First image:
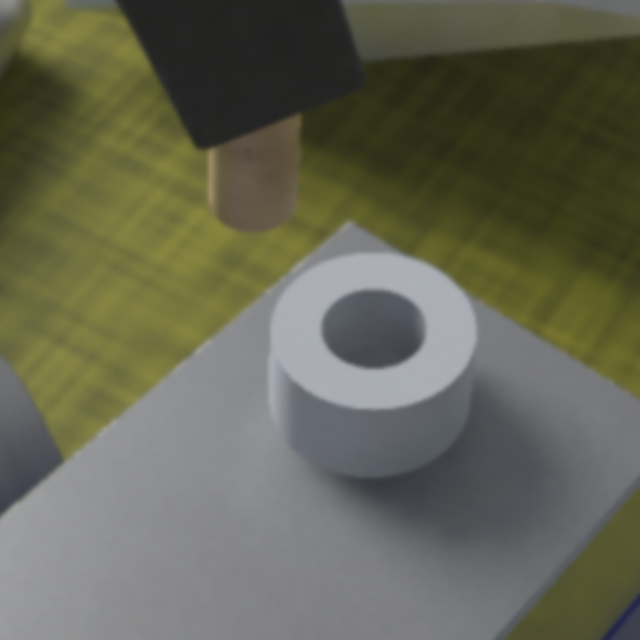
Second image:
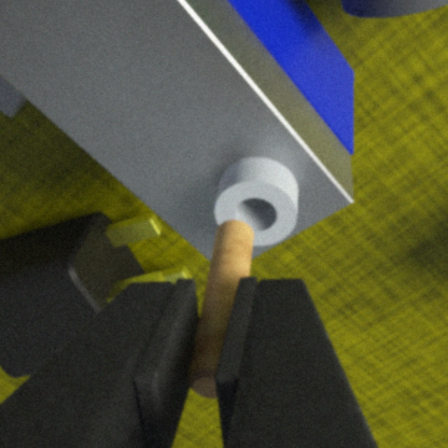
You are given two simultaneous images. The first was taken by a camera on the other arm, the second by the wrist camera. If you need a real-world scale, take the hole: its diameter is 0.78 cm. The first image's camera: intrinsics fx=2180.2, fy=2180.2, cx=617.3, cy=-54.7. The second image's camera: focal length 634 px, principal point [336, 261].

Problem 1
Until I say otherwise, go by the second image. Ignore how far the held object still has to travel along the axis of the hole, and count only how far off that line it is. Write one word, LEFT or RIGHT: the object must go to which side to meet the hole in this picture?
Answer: RIGHT
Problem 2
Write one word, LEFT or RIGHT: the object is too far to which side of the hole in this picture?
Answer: LEFT
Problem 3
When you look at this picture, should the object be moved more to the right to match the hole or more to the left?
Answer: right
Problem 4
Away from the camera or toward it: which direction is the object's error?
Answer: Toward the camera.
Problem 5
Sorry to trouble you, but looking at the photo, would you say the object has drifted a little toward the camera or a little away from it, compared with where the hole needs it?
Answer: toward
